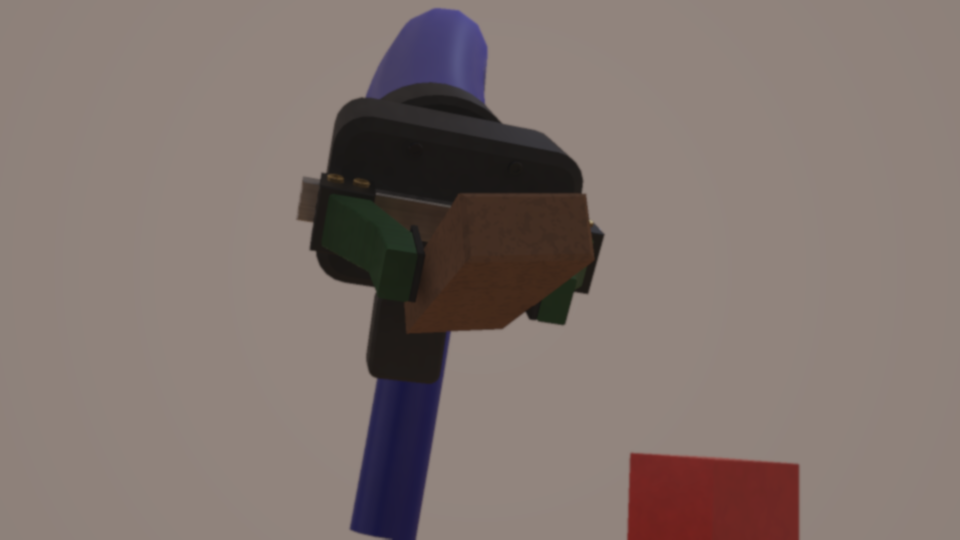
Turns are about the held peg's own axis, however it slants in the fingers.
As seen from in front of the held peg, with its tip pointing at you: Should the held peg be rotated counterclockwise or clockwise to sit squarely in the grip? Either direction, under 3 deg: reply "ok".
clockwise
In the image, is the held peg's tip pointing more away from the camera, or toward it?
toward
